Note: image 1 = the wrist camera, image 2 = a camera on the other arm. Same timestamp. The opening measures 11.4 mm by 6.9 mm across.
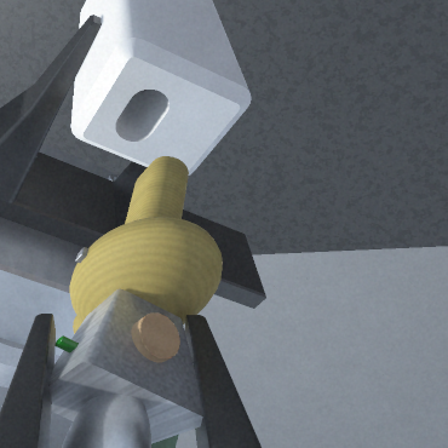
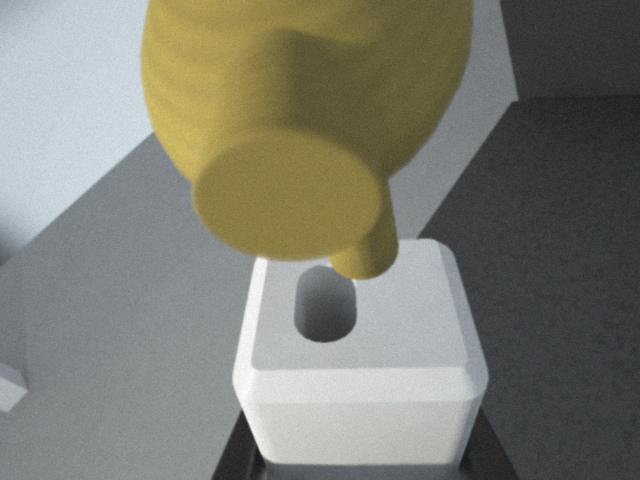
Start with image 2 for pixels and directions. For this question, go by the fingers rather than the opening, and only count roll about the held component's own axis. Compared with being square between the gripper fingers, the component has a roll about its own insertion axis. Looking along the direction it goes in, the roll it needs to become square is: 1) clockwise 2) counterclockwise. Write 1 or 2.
2

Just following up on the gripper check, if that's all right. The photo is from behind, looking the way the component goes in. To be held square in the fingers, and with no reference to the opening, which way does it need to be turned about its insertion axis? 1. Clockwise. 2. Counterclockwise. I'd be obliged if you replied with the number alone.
2

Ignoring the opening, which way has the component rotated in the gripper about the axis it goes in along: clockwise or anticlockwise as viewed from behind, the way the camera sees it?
clockwise

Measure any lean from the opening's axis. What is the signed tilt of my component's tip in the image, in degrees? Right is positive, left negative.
9°

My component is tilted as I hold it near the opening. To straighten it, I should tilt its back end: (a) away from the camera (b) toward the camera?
a

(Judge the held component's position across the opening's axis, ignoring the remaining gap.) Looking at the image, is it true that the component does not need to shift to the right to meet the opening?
Yes

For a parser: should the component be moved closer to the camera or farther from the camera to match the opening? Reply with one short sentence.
It should be moved farther from the camera.

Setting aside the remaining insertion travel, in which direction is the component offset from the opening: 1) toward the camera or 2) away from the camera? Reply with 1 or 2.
1

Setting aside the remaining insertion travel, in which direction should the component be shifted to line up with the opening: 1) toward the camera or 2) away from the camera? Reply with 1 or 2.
2
